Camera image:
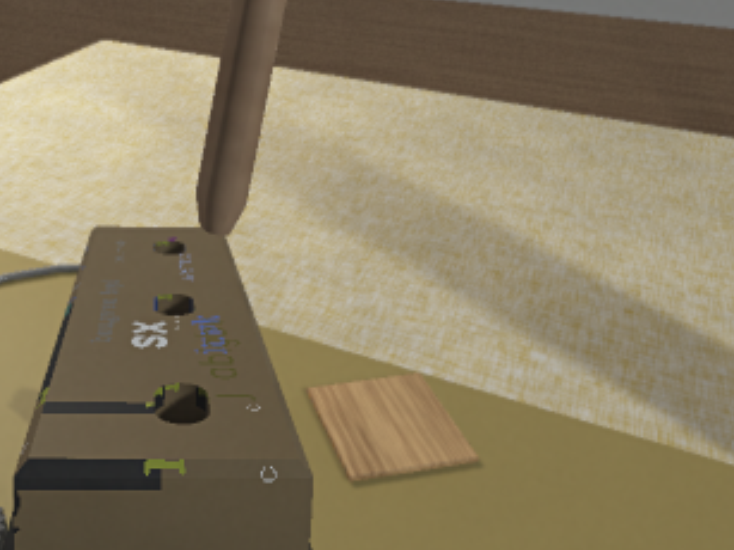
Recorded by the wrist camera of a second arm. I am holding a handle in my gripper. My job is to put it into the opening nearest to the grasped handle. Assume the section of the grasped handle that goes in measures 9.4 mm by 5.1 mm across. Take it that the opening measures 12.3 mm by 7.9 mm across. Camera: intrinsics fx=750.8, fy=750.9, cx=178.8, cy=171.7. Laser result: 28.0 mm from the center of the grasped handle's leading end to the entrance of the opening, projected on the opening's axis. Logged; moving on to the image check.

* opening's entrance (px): (181, 402)
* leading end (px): (214, 230)
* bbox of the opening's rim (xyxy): [153, 383, 210, 424]
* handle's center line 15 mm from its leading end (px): (237, 110)
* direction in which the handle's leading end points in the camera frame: [-0.18, 0.98, 0.12]
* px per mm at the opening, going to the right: 7.0
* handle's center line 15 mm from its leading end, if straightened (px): (218, 109)
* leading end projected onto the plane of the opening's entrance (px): (207, 438)
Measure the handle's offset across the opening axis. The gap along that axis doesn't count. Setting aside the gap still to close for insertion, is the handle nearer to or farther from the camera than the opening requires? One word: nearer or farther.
nearer
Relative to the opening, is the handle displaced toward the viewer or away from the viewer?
Toward the viewer
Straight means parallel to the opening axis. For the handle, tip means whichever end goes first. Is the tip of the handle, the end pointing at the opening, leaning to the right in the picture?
No
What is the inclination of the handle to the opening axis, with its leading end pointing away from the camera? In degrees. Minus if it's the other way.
-3
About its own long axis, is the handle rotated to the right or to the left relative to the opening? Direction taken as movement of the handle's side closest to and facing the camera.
right
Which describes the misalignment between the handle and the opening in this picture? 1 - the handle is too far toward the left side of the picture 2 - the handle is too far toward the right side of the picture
2
